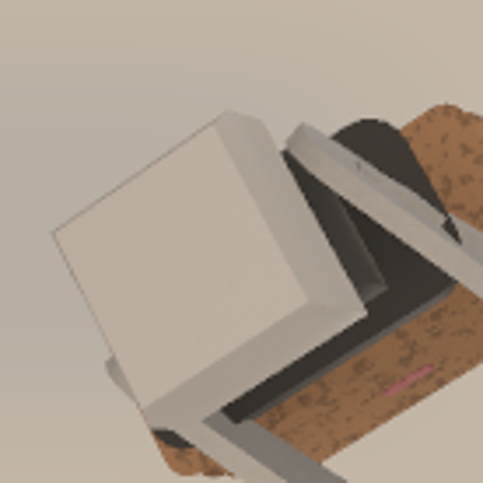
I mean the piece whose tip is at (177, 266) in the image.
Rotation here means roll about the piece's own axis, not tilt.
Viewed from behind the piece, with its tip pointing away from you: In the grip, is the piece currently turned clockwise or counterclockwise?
counterclockwise

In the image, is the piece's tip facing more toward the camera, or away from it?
toward

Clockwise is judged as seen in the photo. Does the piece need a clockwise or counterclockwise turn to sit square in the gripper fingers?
counterclockwise
